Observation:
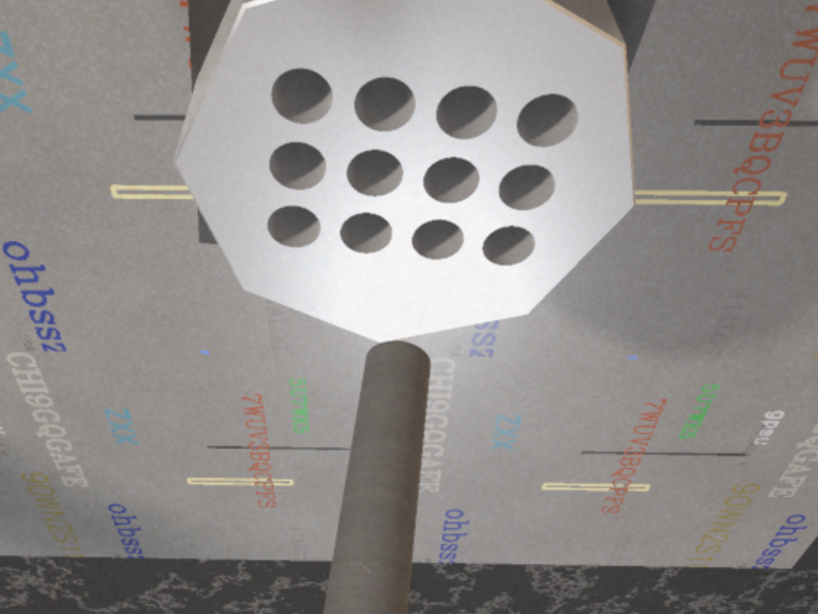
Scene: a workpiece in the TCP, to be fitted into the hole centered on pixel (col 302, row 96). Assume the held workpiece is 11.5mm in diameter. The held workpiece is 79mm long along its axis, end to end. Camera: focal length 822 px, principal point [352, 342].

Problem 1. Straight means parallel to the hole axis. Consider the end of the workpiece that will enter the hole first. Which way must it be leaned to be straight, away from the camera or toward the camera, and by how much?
Away from the camera, 2°

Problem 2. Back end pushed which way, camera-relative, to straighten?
Toward the camera.

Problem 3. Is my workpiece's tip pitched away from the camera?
No.

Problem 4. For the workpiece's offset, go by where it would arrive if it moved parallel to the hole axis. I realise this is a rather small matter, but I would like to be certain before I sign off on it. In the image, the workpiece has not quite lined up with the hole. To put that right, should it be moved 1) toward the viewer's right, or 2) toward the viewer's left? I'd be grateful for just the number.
2

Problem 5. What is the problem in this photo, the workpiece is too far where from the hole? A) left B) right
B

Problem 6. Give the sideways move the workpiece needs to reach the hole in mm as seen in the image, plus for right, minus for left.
-19.3 mm

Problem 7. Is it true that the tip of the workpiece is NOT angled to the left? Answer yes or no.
yes

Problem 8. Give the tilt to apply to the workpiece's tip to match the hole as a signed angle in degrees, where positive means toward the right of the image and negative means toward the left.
-7°

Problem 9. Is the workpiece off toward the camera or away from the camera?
away from the camera
